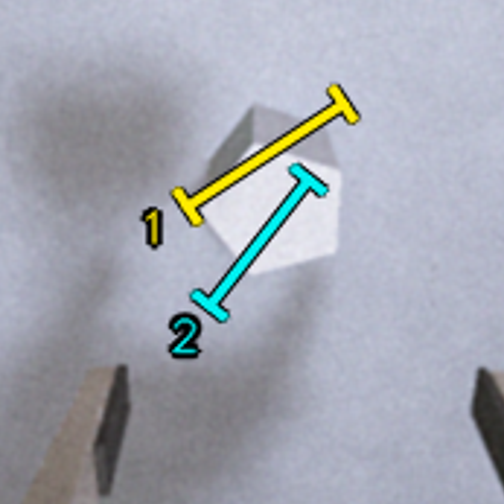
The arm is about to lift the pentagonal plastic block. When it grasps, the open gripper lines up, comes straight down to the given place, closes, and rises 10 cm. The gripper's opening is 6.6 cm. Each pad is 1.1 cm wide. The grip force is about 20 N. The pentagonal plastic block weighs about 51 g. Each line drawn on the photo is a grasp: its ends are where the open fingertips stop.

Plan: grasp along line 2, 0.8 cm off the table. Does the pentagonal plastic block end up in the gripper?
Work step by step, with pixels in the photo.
Open fingertips: (209, 305) and (308, 179)
Way in: a finger hits the pentagonal plastic block at (305, 215).
Answer: No
